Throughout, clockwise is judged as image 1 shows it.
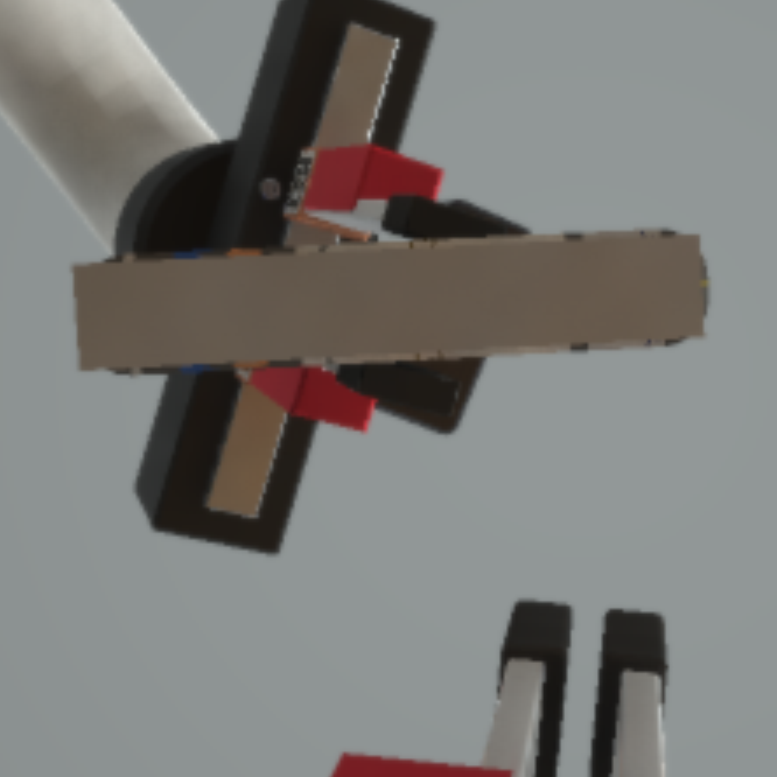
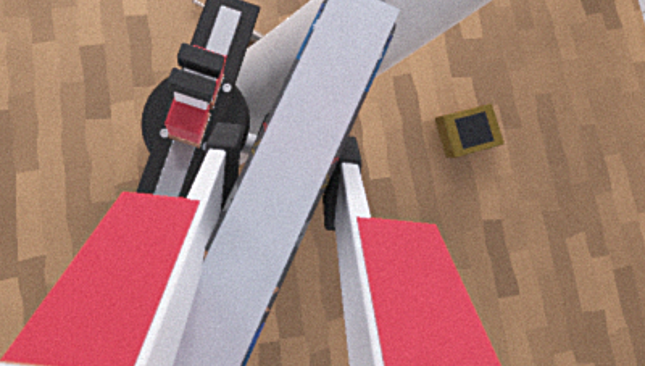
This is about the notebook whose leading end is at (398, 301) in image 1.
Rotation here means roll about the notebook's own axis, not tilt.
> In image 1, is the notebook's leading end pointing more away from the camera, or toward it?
toward

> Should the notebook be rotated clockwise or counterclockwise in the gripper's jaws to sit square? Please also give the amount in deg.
20° clockwise
